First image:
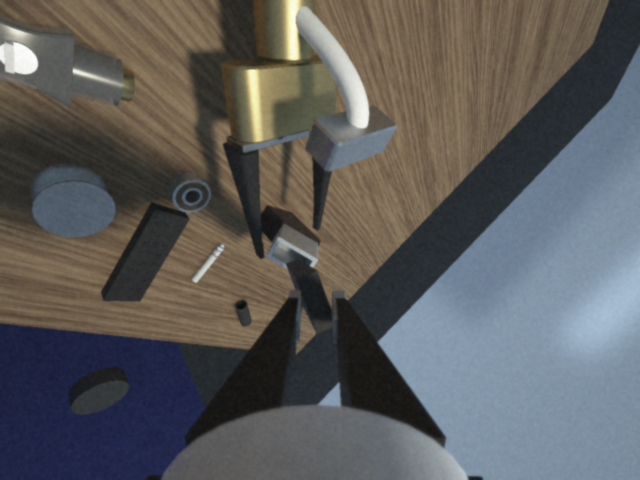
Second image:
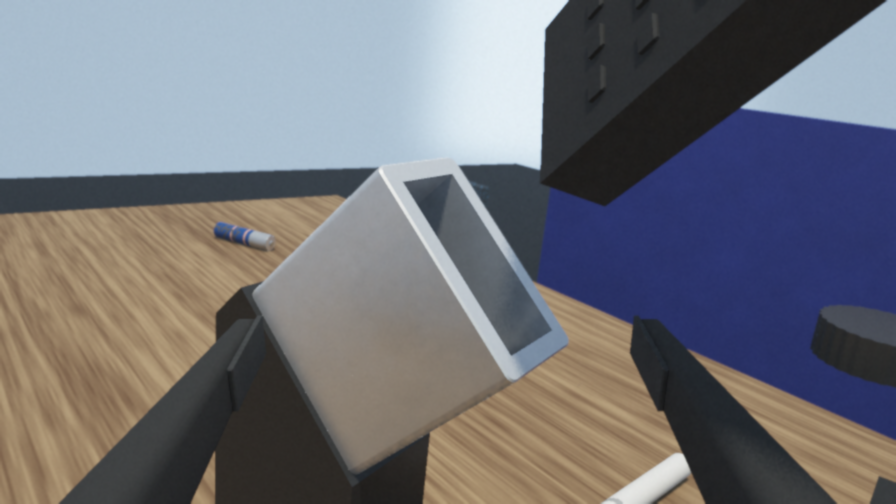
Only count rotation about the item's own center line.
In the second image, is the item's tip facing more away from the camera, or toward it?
Away
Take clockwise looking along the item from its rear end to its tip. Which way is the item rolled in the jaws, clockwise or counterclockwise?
Counterclockwise
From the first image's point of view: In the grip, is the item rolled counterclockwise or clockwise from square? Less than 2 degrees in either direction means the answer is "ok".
Counterclockwise
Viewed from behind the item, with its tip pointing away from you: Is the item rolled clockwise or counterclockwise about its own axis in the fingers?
Counterclockwise
